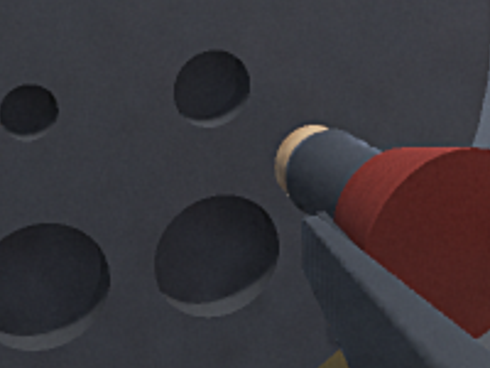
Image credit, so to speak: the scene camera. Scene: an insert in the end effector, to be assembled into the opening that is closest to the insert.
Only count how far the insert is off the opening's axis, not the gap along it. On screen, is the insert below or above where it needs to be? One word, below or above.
below
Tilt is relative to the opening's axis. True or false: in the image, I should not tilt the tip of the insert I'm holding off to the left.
True
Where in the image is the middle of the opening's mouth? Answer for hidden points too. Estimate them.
(212, 89)
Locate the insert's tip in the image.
(306, 160)
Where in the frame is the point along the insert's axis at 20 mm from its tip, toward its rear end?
(370, 199)
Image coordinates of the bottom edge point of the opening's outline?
(214, 126)
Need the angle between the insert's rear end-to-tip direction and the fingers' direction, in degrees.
10 degrees
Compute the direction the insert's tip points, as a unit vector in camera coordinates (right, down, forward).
[-0.54, -0.29, 0.79]
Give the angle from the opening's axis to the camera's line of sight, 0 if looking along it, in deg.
25 degrees
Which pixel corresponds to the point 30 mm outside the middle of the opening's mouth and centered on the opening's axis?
(273, 141)
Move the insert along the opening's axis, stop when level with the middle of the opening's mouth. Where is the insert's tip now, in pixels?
(248, 110)
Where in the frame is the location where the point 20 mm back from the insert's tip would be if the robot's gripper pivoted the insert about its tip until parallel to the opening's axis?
(356, 202)
